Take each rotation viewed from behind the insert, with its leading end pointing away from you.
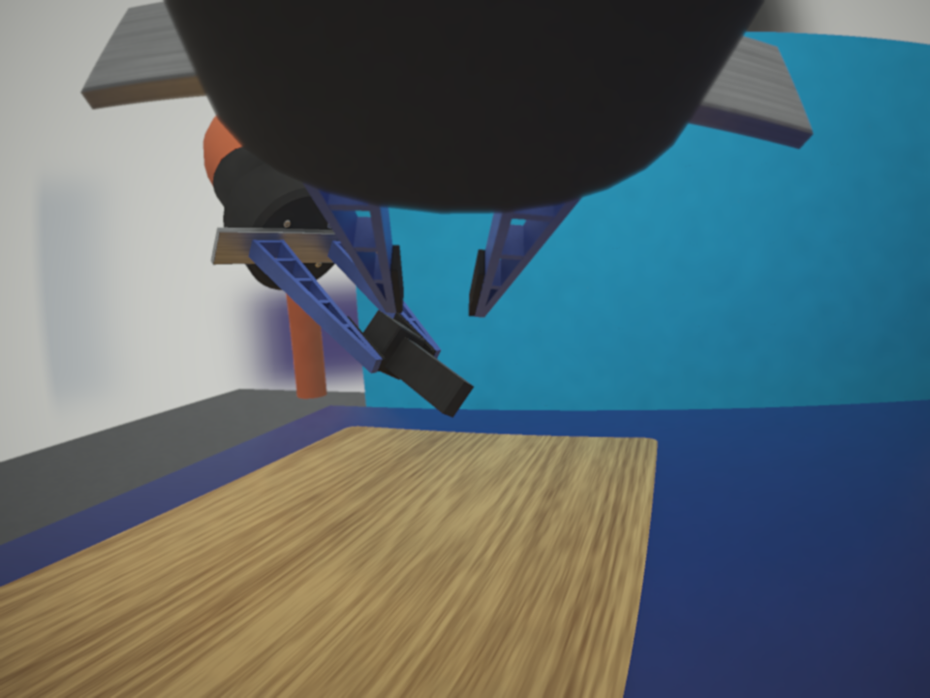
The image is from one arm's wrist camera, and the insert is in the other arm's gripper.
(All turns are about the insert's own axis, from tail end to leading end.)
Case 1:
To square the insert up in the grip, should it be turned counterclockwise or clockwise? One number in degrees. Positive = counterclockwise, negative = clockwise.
-27
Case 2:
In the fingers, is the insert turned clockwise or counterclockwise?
counterclockwise
